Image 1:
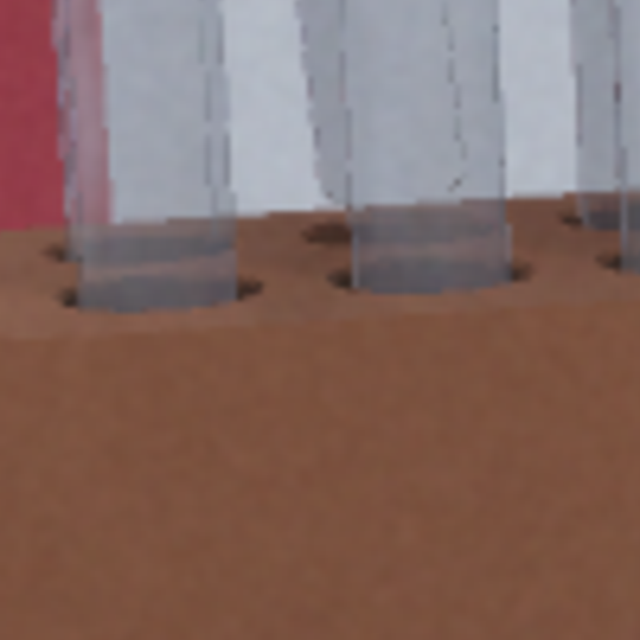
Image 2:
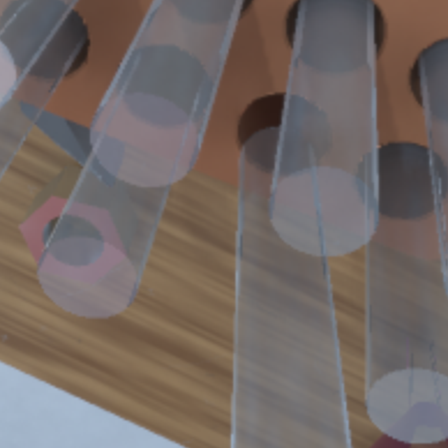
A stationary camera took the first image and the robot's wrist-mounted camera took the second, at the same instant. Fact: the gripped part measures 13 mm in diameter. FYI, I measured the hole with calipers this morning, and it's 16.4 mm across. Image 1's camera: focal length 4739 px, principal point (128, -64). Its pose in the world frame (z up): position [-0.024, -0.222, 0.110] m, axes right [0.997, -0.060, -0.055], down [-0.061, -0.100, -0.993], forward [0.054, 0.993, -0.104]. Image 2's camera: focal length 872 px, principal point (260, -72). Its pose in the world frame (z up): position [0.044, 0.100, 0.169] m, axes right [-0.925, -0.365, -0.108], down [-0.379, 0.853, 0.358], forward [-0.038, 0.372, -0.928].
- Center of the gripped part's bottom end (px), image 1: (393, 188)
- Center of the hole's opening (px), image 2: (283, 135)
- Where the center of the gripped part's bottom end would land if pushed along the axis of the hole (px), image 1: (395, 225)
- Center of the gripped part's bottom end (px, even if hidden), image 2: (276, 157)
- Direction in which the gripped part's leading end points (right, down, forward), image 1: [0.12, 0.97, 0.23]

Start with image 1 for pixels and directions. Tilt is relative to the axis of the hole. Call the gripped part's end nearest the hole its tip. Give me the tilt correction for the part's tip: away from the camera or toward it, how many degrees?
Toward the camera, 7°

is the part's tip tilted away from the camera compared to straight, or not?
yes
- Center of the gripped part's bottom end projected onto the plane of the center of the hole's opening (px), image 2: (278, 146)
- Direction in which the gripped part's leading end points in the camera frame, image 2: [-0.01, -0.28, 0.96]
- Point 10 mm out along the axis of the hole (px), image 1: (393, 117)
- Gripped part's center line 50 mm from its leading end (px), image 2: (288, 384)
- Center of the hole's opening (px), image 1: (399, 230)

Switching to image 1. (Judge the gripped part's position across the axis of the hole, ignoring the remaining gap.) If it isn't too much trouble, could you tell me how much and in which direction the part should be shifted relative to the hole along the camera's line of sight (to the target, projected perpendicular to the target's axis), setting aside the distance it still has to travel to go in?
2 mm toward the camera

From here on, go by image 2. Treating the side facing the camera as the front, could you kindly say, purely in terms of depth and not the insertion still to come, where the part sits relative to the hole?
Behind it

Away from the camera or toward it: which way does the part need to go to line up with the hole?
toward

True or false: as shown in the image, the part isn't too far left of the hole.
False
